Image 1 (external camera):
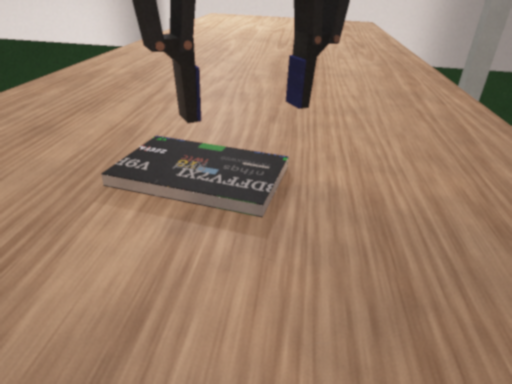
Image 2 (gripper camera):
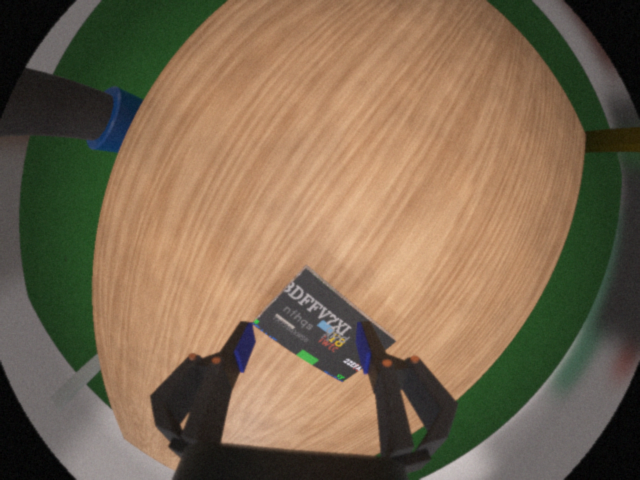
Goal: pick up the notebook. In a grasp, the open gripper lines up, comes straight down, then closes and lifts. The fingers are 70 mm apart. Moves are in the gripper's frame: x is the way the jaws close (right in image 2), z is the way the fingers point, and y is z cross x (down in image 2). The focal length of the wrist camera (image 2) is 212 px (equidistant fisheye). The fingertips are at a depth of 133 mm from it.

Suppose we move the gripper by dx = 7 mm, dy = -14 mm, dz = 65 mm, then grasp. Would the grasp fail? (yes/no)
yes

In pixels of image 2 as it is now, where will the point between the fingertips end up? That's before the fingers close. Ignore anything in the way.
(315, 279)

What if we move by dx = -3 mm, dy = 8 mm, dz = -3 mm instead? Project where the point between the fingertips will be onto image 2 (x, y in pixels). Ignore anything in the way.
(300, 345)

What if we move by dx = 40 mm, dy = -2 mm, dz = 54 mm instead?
(352, 295)
